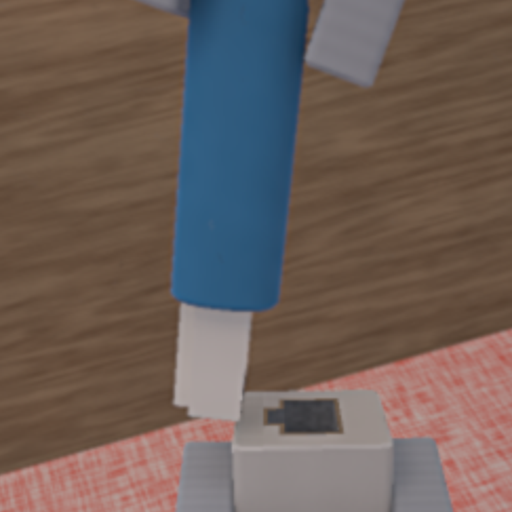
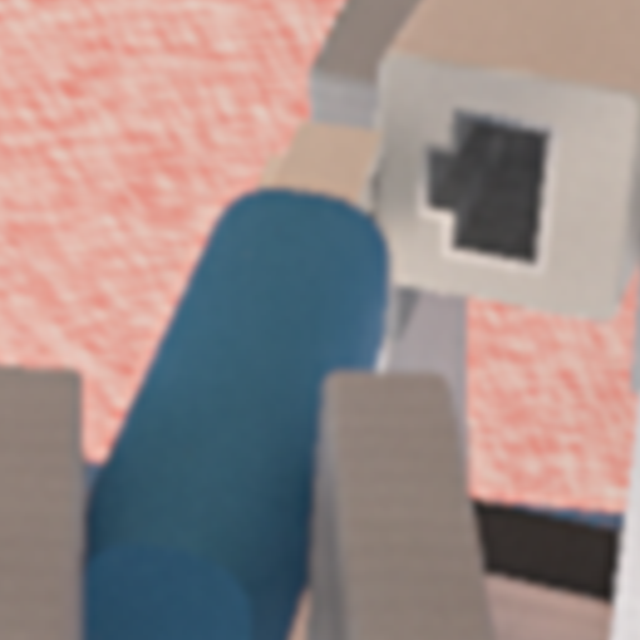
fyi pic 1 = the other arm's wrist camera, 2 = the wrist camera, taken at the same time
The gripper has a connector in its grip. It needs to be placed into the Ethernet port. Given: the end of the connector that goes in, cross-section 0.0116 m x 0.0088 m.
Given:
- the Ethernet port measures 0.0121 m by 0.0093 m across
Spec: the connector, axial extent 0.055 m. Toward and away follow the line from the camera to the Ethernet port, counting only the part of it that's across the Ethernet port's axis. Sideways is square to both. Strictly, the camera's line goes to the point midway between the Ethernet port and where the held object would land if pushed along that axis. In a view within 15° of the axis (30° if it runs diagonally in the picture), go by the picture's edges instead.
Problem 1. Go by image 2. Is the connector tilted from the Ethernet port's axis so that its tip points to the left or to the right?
Left

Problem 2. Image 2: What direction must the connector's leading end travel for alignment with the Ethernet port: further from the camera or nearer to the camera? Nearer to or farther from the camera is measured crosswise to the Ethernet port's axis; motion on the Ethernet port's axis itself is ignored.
Nearer

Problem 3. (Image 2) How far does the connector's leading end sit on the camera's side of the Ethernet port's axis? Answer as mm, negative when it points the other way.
-5.7

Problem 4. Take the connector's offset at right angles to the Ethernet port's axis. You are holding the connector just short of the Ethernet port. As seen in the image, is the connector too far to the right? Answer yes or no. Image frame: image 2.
No

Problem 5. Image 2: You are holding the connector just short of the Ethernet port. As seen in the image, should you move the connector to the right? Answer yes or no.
Yes

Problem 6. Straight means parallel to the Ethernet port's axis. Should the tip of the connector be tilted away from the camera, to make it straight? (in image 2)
No

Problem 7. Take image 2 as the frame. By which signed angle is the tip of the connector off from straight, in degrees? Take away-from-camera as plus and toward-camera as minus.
+3°
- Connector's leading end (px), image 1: (217, 404)
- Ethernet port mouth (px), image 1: (310, 416)
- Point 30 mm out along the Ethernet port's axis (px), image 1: (308, 189)
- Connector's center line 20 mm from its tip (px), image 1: (229, 255)
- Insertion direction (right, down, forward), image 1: [0.03, 0.93, 0.36]
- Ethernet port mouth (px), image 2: (499, 191)
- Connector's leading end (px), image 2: (337, 188)
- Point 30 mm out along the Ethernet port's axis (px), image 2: (387, 400)
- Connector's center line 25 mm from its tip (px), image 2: (270, 360)
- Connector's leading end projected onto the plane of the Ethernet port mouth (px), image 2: (346, 175)
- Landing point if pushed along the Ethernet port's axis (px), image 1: (217, 420)
